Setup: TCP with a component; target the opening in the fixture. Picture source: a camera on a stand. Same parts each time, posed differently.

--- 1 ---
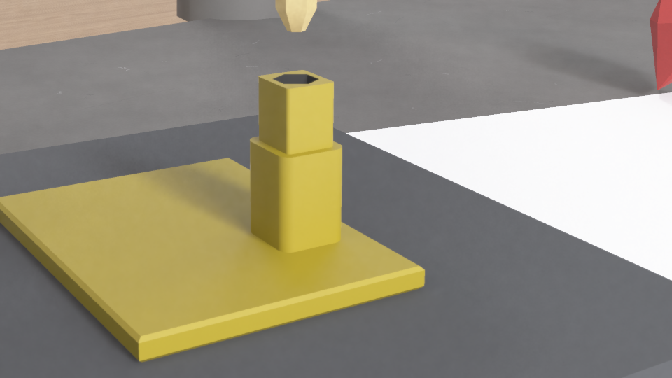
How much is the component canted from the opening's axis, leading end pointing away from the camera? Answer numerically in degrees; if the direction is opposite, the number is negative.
0
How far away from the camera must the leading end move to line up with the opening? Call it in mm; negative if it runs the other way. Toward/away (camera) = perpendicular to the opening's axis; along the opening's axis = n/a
-0.1
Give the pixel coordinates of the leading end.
[296, 30]
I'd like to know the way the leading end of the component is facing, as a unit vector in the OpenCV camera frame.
[-0.01, 0.95, 0.33]

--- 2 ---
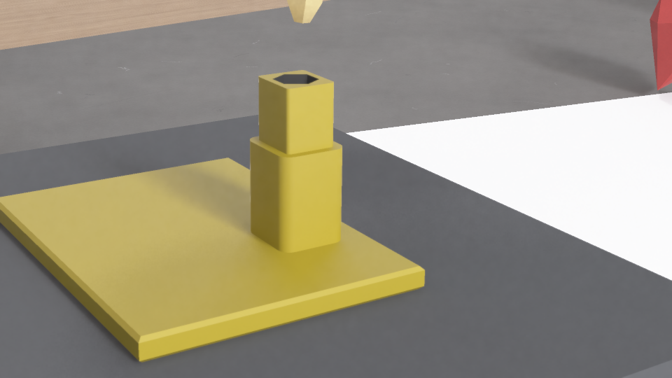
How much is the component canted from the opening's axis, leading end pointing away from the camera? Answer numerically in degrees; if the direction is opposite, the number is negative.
3
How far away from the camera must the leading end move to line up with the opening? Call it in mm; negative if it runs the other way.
-3.0
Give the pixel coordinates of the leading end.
[301, 21]
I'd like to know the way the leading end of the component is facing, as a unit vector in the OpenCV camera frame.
[-0.10, 0.92, 0.38]

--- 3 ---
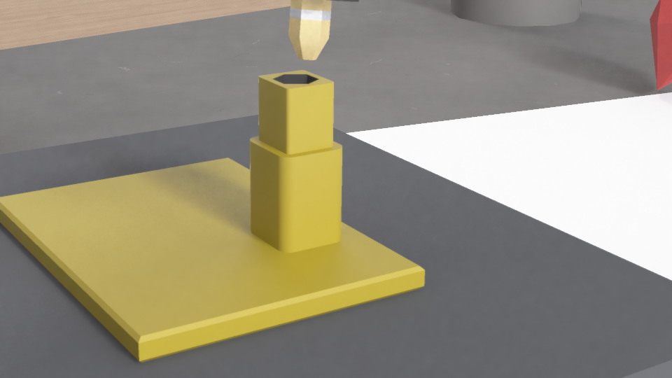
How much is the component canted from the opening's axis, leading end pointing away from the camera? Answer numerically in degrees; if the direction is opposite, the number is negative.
-7
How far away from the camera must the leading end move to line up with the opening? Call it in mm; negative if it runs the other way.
-1.9
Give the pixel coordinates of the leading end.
[307, 59]
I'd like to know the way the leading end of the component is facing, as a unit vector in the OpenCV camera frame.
[-0.08, 0.98, 0.20]
